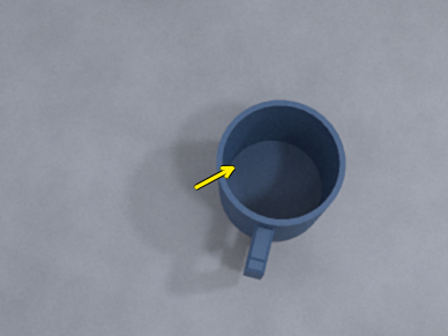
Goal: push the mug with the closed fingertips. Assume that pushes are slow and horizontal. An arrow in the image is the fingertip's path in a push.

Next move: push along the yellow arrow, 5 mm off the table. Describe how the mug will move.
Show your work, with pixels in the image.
The push goes from [196, 187] to [232, 168].
In the image, it goes mostly right.
The center of mass is at [273, 187]. Projected to the push's height, it's at [270, 195].
The push's line passes above the center of mass.
Pushing right, above the center of mass, turns it clockwise.
Answer: It slides, and turns clockwise by about 20° (seen from above).
